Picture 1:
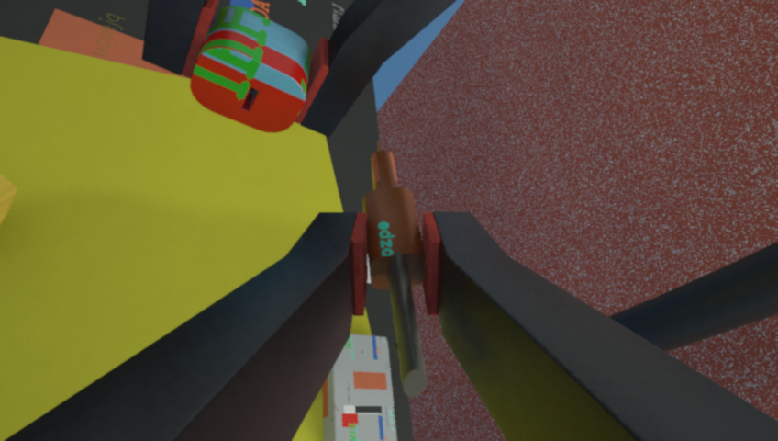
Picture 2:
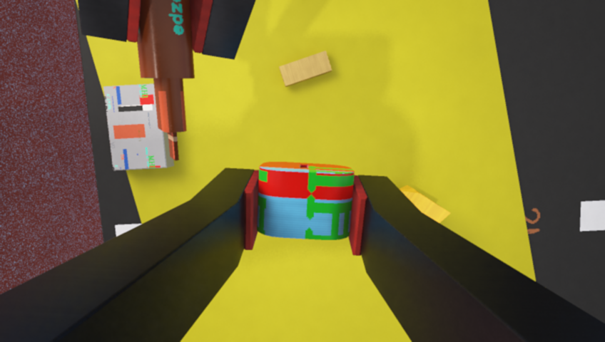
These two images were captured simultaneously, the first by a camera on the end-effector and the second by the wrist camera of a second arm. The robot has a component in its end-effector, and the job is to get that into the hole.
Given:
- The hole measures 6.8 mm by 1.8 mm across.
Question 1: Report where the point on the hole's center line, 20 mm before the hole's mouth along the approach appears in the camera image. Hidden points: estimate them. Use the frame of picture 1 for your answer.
(233, 165)
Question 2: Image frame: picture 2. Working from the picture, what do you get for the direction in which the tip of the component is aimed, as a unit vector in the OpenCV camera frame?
[-0.01, 0.97, 0.24]
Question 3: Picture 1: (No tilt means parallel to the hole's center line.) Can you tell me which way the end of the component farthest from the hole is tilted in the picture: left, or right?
Right
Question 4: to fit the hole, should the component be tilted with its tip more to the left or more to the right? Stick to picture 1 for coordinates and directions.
right
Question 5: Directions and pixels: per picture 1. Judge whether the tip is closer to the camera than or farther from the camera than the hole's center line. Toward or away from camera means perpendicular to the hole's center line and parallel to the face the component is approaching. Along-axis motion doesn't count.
farther
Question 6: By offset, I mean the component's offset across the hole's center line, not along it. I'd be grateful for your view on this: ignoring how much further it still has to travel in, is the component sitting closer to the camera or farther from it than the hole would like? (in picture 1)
farther
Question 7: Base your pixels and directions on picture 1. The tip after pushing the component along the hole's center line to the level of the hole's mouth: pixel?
(379, 148)
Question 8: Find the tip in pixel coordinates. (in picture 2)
(174, 158)
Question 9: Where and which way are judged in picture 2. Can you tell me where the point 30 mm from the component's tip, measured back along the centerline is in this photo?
(163, 32)
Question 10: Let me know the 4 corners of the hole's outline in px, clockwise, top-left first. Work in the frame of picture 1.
(250, 88), (258, 91), (248, 112), (241, 108)
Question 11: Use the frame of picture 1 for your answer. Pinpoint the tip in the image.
(379, 149)
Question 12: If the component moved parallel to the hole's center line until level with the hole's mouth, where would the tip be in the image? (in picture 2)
(174, 159)
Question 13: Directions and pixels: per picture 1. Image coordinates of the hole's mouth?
(249, 100)
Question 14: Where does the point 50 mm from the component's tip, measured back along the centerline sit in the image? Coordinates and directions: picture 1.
(406, 329)
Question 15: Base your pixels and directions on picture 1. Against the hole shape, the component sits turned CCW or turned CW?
CCW
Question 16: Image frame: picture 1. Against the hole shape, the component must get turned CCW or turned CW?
CW
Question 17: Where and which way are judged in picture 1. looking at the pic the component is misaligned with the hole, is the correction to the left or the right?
to the left
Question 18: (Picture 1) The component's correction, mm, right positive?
-32 mm
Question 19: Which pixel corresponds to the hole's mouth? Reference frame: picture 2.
(303, 166)
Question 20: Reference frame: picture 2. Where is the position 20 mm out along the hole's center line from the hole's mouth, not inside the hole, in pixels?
(308, 87)
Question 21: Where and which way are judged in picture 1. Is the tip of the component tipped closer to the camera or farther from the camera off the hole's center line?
farther
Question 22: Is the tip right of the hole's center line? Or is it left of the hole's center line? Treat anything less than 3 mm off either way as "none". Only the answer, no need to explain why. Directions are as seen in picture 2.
left
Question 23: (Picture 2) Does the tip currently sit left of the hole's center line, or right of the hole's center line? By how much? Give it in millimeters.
left, 33 mm
